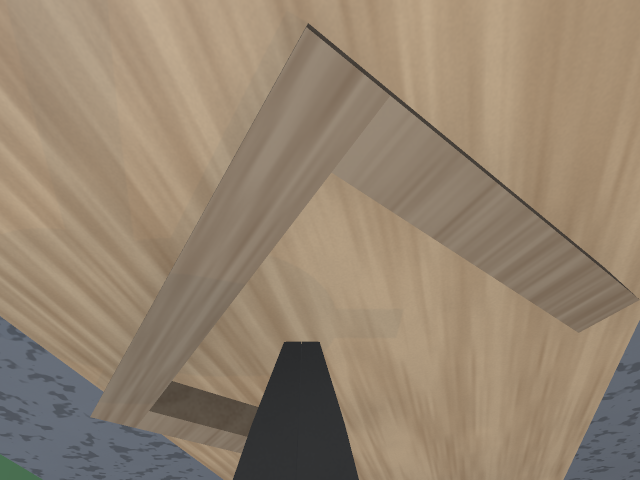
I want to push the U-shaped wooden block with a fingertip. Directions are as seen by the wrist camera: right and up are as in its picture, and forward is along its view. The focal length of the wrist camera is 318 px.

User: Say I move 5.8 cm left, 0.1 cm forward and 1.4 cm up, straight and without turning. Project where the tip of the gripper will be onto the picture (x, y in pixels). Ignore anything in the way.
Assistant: (128, 303)

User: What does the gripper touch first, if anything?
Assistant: The U-shaped wooden block
